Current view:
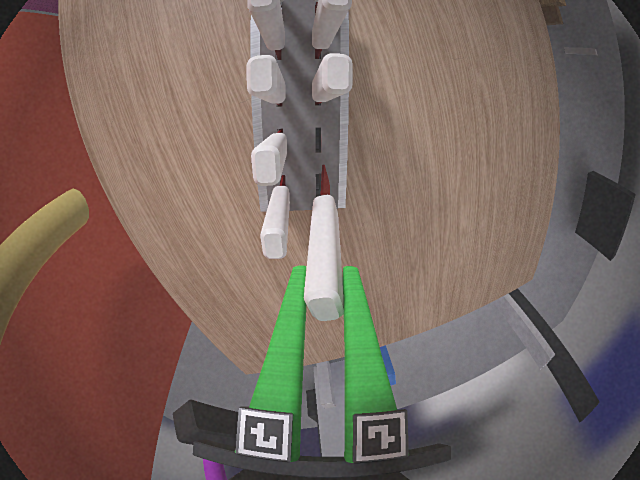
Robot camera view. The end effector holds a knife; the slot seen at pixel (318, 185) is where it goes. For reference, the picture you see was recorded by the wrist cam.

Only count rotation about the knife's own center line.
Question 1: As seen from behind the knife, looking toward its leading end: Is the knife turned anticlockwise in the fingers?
Yes
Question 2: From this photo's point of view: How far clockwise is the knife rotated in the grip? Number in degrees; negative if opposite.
-14.7
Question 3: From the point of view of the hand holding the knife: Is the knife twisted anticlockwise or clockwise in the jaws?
Anticlockwise
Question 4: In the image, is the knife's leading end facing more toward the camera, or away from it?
Away
